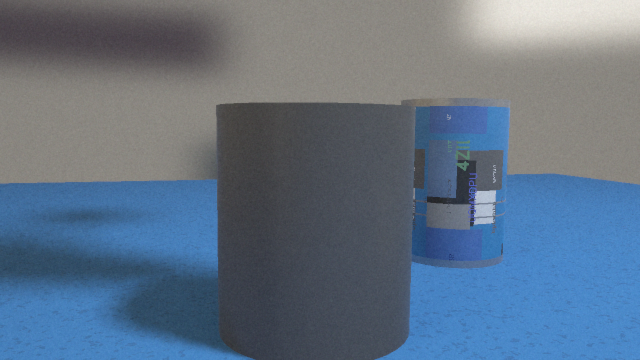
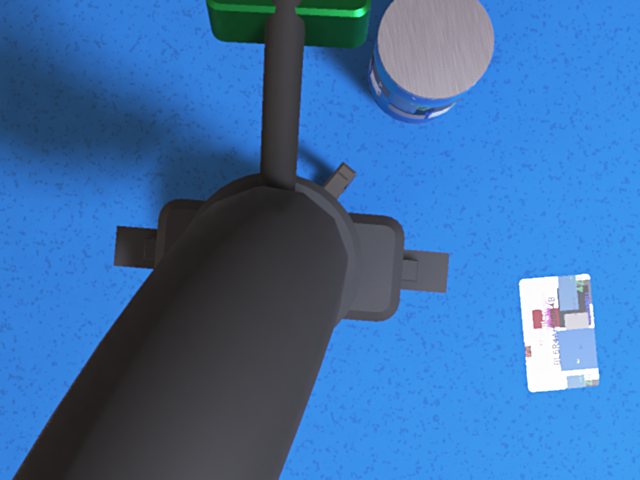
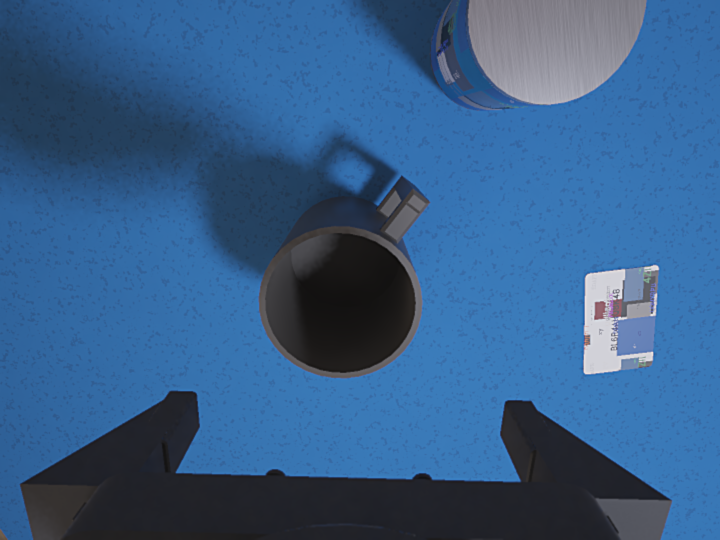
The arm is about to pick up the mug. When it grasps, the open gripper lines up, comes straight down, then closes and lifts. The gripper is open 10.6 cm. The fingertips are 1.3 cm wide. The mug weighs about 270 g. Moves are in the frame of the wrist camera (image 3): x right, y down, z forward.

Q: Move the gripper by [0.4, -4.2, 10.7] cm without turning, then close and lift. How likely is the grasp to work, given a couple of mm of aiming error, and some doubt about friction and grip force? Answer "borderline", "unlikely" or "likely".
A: borderline

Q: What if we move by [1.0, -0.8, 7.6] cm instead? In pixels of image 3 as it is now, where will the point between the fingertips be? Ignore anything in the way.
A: [372, 351]
